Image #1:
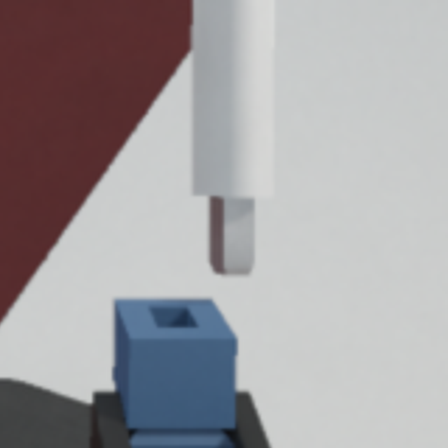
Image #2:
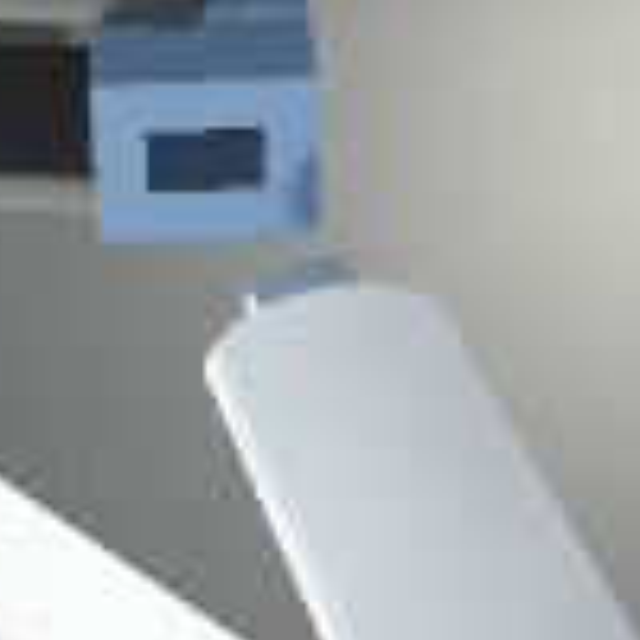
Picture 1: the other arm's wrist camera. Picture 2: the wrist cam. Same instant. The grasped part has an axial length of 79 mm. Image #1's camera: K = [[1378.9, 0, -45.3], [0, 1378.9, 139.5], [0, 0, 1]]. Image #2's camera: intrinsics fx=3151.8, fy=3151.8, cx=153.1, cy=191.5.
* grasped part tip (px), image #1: (230, 274)
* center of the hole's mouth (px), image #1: (173, 317)
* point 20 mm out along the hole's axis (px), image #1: (178, 131)
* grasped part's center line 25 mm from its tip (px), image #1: (232, 47)
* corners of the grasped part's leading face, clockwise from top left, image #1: (213, 273), (236, 273), (249, 276), (225, 276)
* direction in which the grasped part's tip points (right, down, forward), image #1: [-0.01, 1.00, -0.03]
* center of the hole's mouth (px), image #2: (206, 160)
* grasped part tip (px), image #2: (292, 280)
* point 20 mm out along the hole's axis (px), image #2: (211, 312)
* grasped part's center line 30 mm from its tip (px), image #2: (422, 533)
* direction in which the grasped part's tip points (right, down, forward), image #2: [-0.20, -0.44, 0.88]
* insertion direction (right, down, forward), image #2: [0.00, -0.45, 0.90]
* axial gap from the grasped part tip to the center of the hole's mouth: 3.3 mm
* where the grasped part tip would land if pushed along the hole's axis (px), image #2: (290, 256)
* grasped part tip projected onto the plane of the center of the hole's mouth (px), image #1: (229, 303)

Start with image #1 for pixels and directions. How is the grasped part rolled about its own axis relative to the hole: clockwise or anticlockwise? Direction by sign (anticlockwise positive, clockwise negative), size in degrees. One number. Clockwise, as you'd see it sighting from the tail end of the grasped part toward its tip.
+4

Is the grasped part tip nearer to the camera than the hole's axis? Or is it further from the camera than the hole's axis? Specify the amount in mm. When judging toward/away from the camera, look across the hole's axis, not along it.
further, 6.3 mm

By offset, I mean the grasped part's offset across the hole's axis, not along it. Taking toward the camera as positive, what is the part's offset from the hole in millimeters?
-6.3 mm

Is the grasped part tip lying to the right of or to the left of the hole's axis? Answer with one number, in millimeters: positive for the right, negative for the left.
+6.0

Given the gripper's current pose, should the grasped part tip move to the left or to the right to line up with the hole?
left

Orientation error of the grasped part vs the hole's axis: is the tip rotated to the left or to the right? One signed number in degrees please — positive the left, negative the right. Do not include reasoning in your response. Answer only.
-1

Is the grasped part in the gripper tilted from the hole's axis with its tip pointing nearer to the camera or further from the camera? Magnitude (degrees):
nearer, 11°

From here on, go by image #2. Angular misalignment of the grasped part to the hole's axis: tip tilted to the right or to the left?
left

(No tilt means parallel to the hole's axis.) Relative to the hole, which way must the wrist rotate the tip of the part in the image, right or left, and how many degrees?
Right, 12 degrees
